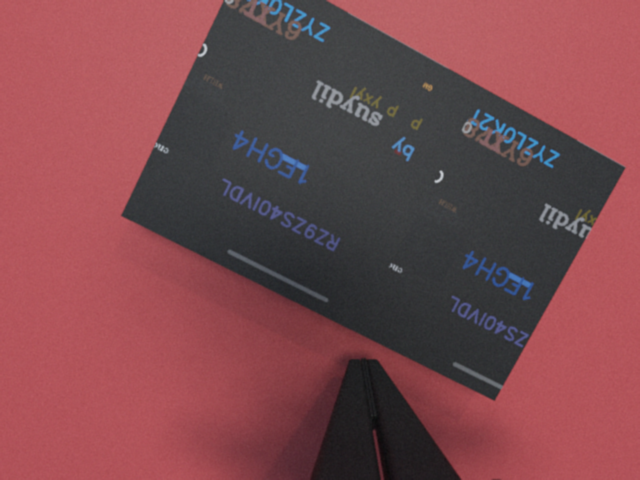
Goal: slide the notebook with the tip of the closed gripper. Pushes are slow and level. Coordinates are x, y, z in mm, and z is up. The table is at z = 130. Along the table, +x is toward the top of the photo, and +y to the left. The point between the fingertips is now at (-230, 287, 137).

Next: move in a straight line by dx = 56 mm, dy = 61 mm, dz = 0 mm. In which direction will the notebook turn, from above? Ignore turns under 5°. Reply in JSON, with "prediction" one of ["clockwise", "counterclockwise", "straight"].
{"prediction": "clockwise"}
